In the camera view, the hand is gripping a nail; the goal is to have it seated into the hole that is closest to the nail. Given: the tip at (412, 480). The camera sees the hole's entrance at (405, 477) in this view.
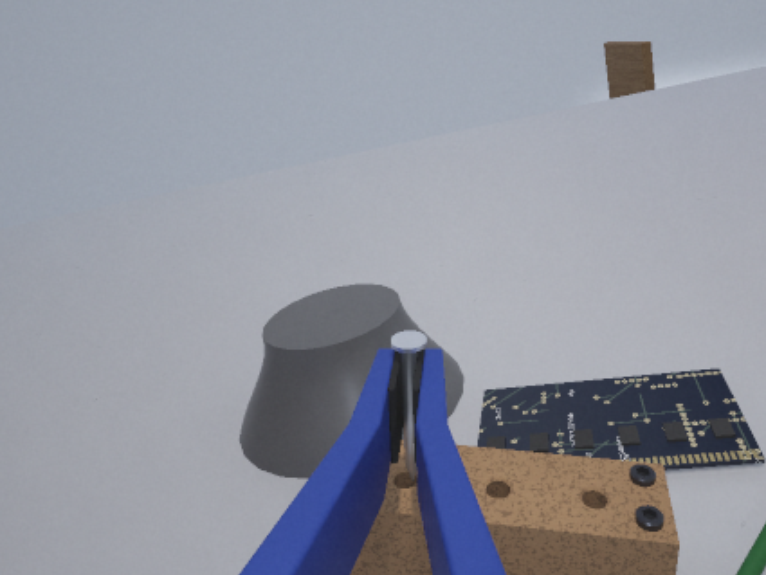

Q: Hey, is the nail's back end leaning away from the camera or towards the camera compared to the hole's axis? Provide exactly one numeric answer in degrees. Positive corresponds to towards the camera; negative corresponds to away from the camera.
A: -0.1
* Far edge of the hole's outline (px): (405, 469)
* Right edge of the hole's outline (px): (417, 477)
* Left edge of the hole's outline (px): (393, 478)
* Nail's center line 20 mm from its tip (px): (410, 407)
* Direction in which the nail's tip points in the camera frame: [0.00, 0.95, 0.31]
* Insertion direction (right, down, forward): [0.00, 0.95, 0.31]
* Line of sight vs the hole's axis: 49.2°
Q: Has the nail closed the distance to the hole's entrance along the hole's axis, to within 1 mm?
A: Yes
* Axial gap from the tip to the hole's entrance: 0 mm
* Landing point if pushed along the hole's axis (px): (412, 480)
